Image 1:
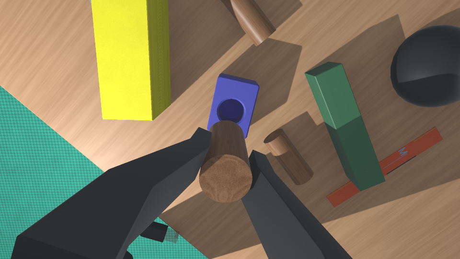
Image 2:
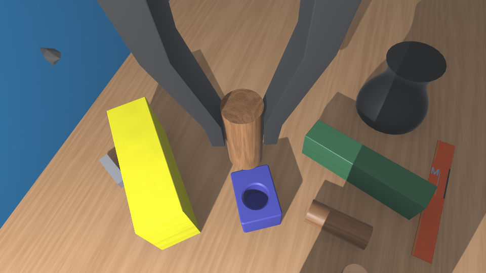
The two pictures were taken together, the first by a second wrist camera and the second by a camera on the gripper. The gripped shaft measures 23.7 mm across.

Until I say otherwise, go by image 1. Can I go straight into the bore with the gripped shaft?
No. Move the gripped shaft 3.1 mm to the right and 1.4 mm toward the bottom of the picture. Then guide it straight in.
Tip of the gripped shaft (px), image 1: [225, 138]
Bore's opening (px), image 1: [231, 112]
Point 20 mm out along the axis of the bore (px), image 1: [231, 116]
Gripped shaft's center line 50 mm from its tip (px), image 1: [225, 171]
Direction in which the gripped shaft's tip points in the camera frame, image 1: [-0.01, -0.29, 0.96]
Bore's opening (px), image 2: [255, 196]
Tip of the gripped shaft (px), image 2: [246, 154]
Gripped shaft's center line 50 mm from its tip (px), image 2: [242, 114]
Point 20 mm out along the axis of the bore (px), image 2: [254, 188]
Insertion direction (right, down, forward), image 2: [0.08, 0.51, 0.86]
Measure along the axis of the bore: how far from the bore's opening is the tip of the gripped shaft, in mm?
Hard to tell from this far: roughly 81 to 108 mm. A closer look would settle it.
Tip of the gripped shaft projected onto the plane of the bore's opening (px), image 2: [252, 196]
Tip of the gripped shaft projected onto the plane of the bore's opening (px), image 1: [227, 110]
